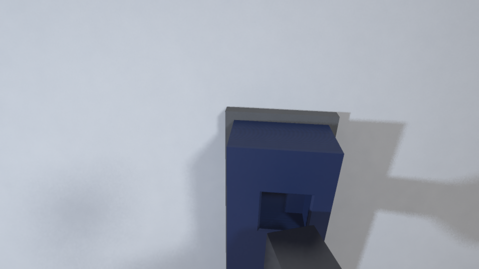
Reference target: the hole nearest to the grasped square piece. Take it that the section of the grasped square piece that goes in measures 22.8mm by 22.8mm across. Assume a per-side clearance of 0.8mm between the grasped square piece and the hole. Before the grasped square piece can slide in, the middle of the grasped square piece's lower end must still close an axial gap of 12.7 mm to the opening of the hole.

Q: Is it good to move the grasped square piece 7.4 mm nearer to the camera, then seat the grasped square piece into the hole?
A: No. Swing the grasped square piece's rear end 18° to the left and 3° nearer to the camera, pivoting on its tip. Then make that move, and slide it straight in.
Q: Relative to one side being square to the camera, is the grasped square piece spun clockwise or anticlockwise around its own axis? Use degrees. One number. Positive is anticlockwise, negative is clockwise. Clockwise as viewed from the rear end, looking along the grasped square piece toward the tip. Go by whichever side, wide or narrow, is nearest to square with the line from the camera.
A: -23
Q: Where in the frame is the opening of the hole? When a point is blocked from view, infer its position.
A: [284, 213]
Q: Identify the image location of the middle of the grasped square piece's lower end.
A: [287, 244]
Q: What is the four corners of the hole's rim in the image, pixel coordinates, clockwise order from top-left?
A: [261, 193], [312, 196], [305, 233], [259, 229]
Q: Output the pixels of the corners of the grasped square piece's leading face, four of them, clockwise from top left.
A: [268, 232], [309, 225], [304, 255], [265, 263]
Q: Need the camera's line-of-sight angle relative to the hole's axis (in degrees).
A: 43
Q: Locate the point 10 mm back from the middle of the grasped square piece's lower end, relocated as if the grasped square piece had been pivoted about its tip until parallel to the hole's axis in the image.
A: [289, 263]
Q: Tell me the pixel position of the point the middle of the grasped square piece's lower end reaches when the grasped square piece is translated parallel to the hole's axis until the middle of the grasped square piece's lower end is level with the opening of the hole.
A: [285, 224]
